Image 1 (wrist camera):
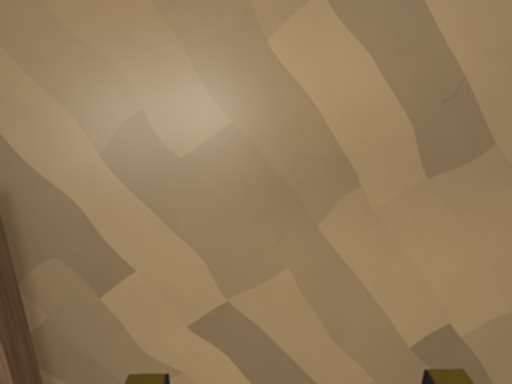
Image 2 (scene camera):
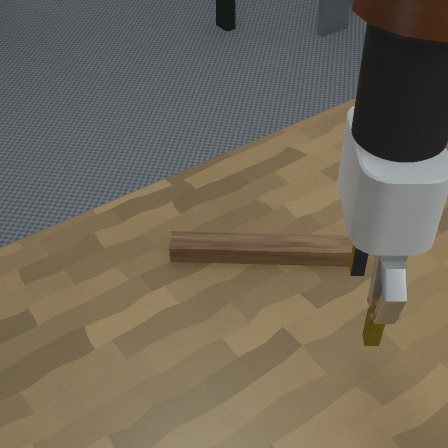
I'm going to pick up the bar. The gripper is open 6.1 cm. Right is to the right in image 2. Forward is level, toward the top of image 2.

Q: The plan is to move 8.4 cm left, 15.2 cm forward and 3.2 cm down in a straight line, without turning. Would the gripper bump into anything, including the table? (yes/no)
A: no
